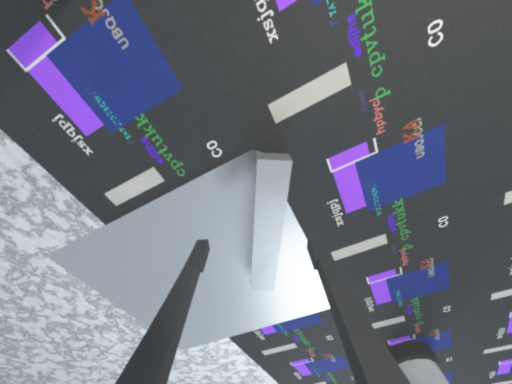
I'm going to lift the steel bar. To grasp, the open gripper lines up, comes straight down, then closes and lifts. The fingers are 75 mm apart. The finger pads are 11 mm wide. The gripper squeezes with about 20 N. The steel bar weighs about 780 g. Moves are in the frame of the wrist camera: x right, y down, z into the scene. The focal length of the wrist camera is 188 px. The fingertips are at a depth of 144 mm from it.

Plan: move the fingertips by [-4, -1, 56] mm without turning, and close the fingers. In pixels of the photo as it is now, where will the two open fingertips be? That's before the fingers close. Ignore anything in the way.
[218, 228] and [289, 227]

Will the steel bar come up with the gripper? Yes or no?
Yes

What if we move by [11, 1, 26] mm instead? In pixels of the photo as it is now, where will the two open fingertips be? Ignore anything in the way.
[228, 237] and [311, 235]

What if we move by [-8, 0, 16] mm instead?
[204, 238] and [292, 237]
